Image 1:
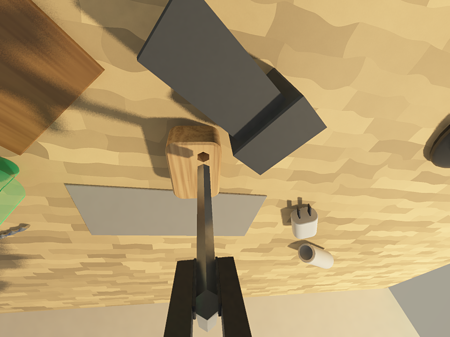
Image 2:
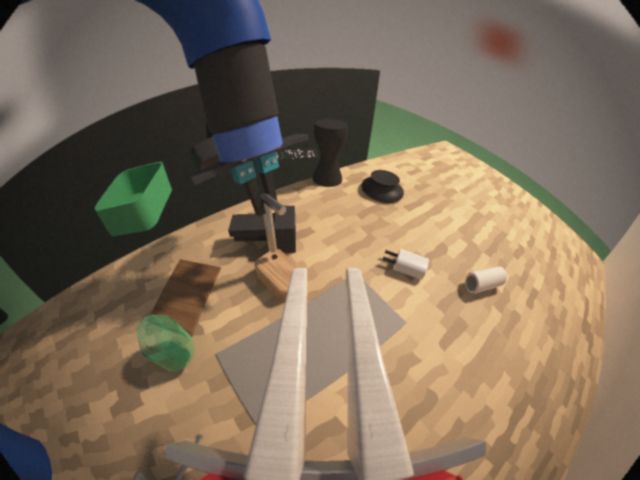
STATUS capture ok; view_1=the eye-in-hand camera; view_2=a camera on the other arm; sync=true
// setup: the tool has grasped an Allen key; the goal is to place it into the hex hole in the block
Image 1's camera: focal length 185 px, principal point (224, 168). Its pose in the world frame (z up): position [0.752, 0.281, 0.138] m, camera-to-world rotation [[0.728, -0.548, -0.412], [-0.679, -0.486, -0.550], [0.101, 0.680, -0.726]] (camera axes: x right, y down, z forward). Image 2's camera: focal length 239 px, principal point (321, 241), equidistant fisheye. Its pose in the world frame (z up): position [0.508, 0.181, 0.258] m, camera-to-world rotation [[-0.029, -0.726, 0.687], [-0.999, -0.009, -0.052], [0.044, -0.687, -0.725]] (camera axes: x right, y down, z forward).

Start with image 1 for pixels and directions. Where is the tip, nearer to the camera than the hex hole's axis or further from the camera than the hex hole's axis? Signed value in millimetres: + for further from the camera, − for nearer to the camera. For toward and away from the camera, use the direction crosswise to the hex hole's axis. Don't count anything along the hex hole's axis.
0
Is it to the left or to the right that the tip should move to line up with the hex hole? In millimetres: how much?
0 mm
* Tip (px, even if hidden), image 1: (203, 168)
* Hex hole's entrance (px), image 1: (203, 157)
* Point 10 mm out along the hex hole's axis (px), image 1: (203, 166)
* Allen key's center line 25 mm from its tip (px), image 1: (204, 198)
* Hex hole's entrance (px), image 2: (274, 256)
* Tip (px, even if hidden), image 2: (273, 250)
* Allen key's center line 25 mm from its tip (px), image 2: (270, 235)
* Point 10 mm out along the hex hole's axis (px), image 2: (273, 251)
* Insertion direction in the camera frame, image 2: [-0.04, 0.69, 0.72]
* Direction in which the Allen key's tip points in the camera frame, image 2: [-0.04, 0.69, 0.72]
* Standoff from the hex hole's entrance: 12 mm
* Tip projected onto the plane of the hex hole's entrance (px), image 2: (274, 256)
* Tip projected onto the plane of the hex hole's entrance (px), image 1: (203, 157)
